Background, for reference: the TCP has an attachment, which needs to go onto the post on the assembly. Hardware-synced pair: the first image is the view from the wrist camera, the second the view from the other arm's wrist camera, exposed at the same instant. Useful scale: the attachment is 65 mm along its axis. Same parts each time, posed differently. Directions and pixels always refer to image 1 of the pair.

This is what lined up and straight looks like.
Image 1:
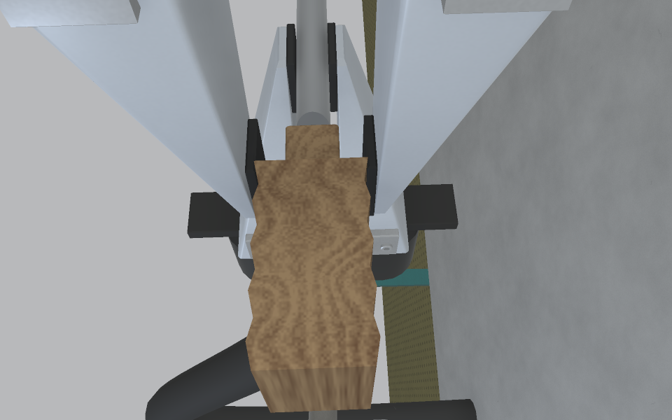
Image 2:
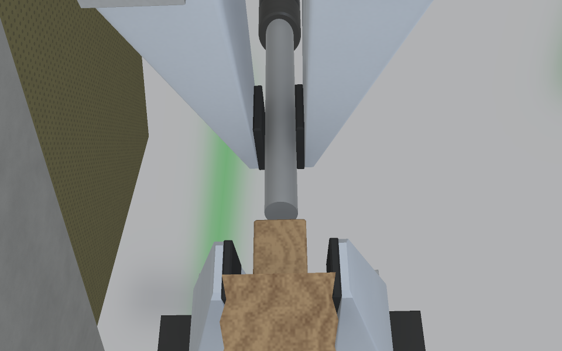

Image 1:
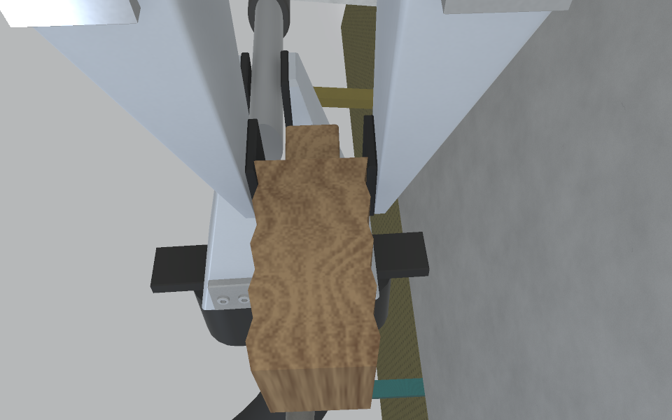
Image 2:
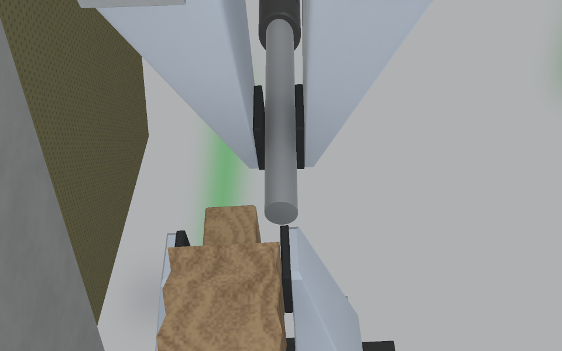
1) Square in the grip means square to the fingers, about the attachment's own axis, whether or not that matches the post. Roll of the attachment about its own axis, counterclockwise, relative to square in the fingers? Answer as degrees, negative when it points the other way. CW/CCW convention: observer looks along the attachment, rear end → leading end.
0

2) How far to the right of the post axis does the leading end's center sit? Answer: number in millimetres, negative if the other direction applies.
13

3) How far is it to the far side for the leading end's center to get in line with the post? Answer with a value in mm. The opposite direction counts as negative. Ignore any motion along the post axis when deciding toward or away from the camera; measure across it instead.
2
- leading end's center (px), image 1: (313, 148)
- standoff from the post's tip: 3 mm

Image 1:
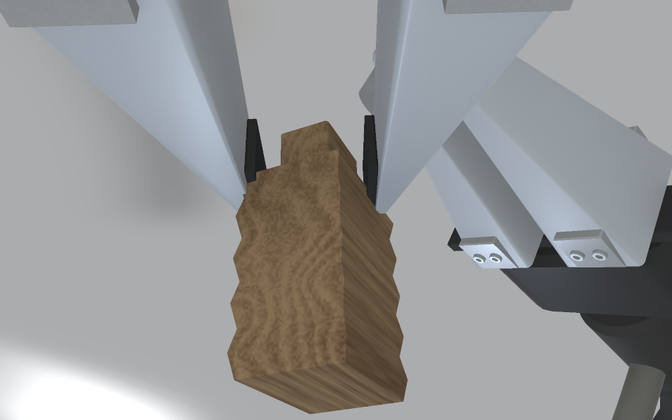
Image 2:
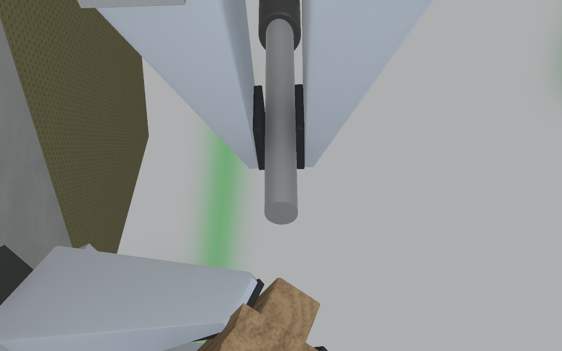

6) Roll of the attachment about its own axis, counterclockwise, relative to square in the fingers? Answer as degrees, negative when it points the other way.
23

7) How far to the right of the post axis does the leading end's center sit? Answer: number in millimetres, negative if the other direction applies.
-8

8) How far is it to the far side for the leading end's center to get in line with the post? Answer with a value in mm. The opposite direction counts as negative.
3
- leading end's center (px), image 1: (320, 148)
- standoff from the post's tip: 23 mm

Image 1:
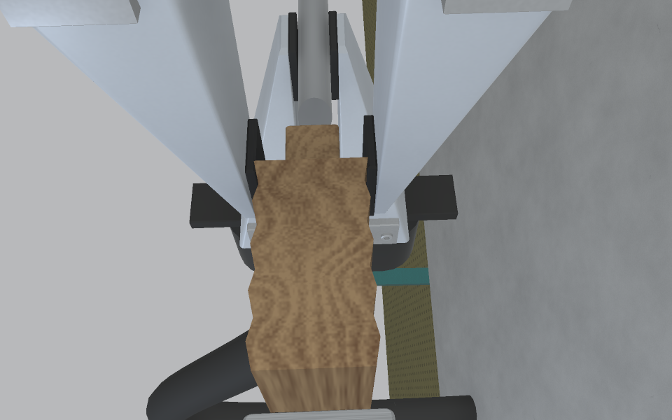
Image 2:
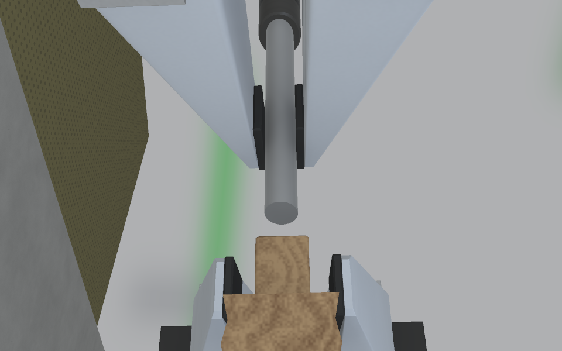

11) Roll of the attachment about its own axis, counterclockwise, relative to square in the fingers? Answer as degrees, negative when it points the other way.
0

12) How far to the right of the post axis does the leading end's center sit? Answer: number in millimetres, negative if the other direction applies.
0

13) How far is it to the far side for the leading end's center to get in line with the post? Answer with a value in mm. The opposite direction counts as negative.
0
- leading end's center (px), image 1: (313, 148)
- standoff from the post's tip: 11 mm

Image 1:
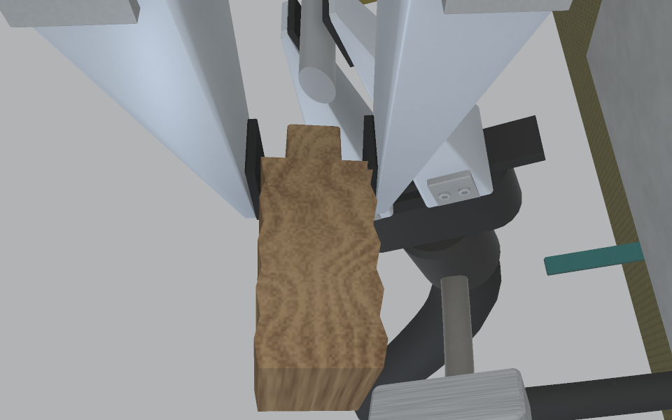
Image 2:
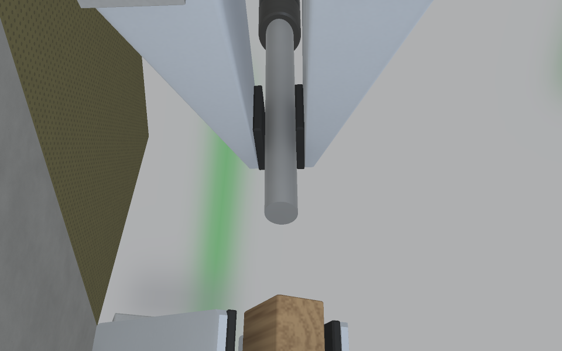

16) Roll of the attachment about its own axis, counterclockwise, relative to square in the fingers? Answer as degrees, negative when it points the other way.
-7

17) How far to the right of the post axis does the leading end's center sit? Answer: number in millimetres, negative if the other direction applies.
-1

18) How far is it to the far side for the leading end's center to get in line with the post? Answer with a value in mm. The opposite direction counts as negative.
3
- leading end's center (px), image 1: (311, 148)
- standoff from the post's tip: 25 mm

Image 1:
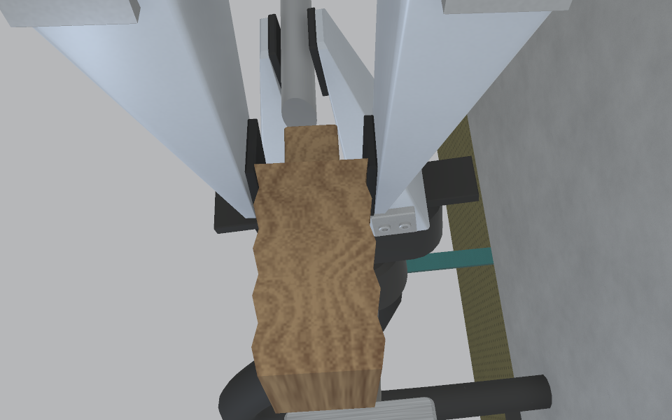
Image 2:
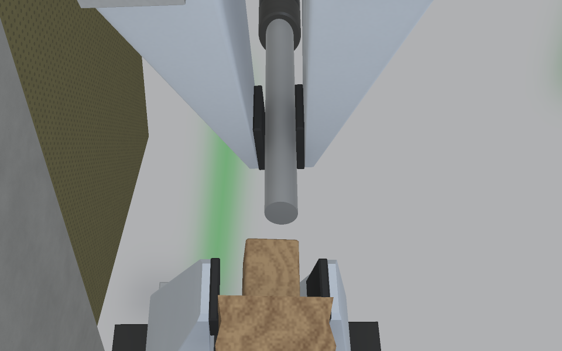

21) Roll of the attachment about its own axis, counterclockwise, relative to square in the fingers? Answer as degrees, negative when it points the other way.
0

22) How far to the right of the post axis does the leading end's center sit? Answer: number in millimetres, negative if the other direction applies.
3

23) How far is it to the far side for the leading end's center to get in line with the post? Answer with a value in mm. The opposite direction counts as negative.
1
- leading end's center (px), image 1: (312, 148)
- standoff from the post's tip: 11 mm
